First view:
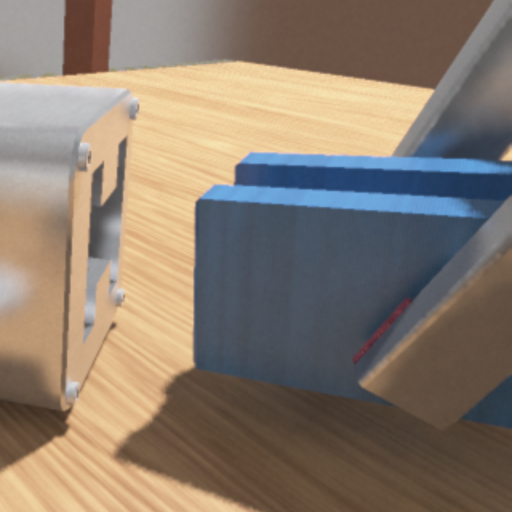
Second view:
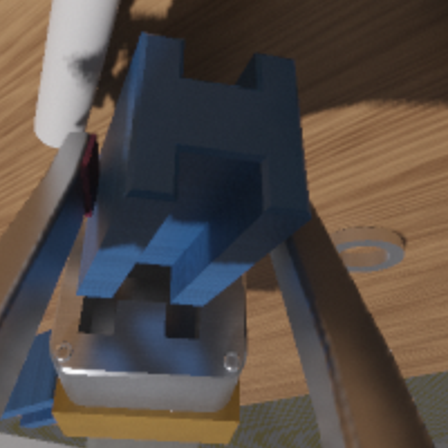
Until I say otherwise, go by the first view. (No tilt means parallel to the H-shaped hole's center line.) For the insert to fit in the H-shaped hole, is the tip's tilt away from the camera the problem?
Yes
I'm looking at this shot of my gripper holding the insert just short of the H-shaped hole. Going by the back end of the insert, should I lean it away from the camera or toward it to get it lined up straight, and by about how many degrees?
Away from the camera, 13°
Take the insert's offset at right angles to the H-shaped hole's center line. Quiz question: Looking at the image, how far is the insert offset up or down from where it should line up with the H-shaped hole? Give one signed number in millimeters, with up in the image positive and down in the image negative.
-1.8 mm
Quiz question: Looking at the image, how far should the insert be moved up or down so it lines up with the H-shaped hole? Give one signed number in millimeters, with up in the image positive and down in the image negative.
+1.8 mm
